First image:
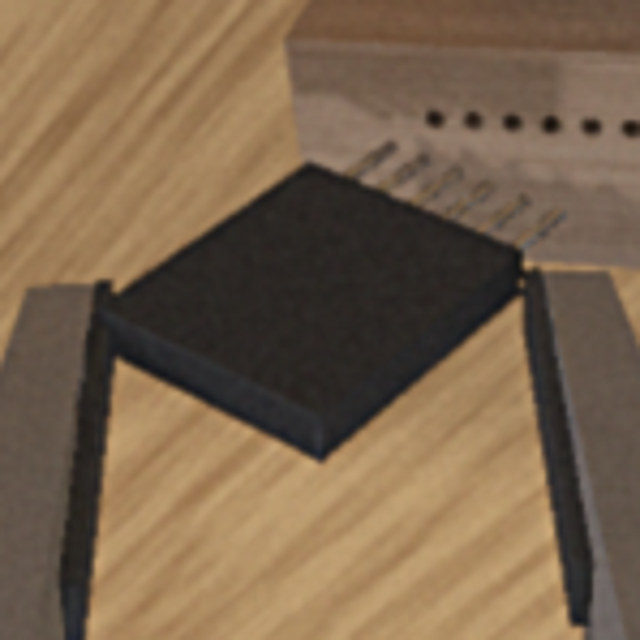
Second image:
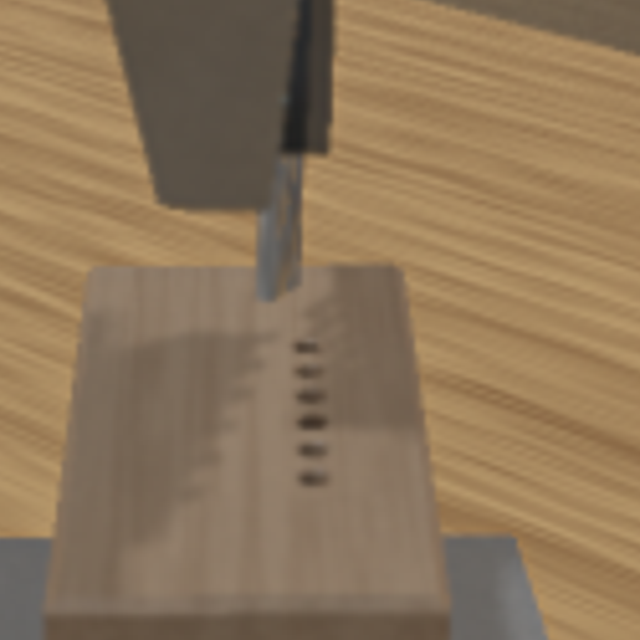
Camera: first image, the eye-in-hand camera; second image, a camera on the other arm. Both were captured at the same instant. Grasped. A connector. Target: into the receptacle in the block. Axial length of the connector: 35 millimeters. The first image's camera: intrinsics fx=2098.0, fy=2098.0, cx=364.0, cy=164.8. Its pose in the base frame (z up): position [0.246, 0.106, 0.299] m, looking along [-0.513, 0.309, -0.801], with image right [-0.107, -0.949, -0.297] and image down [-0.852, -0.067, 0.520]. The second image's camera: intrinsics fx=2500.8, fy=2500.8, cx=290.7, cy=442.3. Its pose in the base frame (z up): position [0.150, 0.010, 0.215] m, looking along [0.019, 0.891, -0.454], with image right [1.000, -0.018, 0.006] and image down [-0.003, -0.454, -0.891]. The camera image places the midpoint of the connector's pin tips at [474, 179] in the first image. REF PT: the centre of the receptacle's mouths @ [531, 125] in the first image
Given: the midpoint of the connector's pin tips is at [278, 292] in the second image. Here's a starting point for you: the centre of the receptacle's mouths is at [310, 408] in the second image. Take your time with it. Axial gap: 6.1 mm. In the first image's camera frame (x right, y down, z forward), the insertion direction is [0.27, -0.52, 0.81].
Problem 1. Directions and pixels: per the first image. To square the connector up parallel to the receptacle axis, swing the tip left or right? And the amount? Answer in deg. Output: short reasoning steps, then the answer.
Tip at [474, 179]
30 mm back along its center line: [246, 351]
If it were straight, that would be at [380, 393]
The difference has a component of 142.0 px left
At about 13.32 px/mm, that's 142.0 / 13.32 = 10.7 mm
Its rear end leans asin(10.7 / 30) = 21° that way, so its tip points right
Answer: 21 degrees left
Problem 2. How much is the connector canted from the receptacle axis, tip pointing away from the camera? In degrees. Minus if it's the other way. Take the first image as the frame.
-7
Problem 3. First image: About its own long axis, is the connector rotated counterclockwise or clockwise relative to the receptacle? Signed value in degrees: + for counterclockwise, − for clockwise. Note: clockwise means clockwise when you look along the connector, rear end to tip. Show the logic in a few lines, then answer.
Across its tip, its midline runs from [388, 144] to [564, 215]
Matched to the receptacle, that would run from [388, 153] to [564, 206]
So it's rolled about 6° clockwise
Answer: -6
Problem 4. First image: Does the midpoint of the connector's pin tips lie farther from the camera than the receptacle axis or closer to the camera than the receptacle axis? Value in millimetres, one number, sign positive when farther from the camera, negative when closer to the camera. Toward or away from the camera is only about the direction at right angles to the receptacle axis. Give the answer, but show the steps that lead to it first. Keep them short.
The first image: tip at [474, 179], receptacle at [531, 125]
The second image: tip at [278, 292], receptacle at [310, 408]
Let g be the gap along the axis, d the offset away from the first image's camera, and s the offset to the right in the first image
s ≈ -2.7 mm
In the first image it looks 6.1 mm out along the axis: 0.55 g + 0.84 d + 0.01 s = 6.1
In the second image it looks 7.2 mm out along the axis: 0.89 g + 0.17 d - 0.43 s = 7.2
Solving: g = 6.2 mm, d = 3.3 mm
Answer: +3.3
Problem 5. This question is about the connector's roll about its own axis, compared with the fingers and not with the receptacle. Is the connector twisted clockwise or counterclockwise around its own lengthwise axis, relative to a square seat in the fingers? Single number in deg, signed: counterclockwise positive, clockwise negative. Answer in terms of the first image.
0
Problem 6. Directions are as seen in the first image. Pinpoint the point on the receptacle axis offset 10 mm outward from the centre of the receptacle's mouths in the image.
[506, 186]
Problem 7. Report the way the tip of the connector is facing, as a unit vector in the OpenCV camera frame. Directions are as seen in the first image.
[0.61, -0.43, 0.66]
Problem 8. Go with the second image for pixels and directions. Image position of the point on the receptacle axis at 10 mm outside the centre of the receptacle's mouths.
[312, 260]
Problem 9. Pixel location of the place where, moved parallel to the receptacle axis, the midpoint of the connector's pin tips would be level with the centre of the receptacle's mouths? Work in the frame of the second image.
[278, 380]
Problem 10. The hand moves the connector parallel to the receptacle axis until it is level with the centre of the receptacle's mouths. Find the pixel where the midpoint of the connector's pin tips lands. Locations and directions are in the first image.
[490, 142]
